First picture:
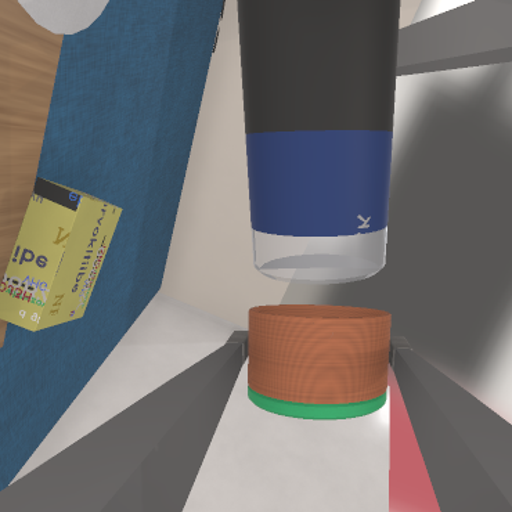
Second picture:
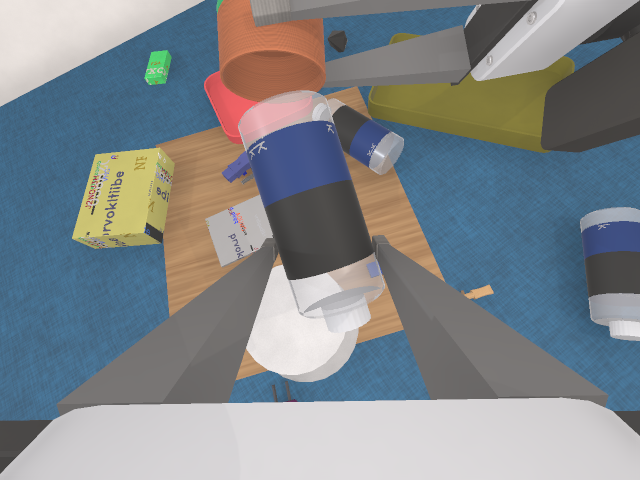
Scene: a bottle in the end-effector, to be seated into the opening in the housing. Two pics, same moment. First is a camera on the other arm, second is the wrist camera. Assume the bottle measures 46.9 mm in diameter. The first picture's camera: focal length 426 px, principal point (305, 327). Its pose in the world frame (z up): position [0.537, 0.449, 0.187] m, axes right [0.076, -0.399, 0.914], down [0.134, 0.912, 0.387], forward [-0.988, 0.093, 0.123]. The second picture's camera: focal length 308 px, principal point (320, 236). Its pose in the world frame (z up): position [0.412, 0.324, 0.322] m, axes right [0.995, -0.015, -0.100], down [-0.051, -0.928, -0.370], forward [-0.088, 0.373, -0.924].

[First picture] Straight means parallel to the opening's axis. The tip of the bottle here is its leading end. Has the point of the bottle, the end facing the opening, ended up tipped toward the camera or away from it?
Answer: Away from it

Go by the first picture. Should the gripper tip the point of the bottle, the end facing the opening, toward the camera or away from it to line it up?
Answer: Toward the camera

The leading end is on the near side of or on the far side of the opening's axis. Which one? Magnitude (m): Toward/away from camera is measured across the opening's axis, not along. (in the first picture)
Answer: 0.0031 m to the near side

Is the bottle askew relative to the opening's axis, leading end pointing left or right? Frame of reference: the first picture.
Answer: right

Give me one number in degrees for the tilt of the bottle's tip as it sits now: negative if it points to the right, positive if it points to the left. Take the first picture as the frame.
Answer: -2°
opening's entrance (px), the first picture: (319, 310)
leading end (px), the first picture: (319, 267)
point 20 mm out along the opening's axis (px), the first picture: (321, 256)
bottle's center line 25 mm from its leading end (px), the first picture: (318, 195)
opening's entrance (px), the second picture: (274, 81)
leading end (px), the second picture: (282, 112)
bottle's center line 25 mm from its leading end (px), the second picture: (297, 159)
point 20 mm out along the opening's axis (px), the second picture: (276, 120)
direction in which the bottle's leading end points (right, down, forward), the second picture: [-0.31, -0.95, -0.04]
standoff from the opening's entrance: 0.0159 m
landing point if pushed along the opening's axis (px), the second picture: (280, 81)
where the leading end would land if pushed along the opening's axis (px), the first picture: (317, 311)

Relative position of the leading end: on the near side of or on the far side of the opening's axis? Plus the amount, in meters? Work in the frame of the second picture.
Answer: 0.0005 m to the far side
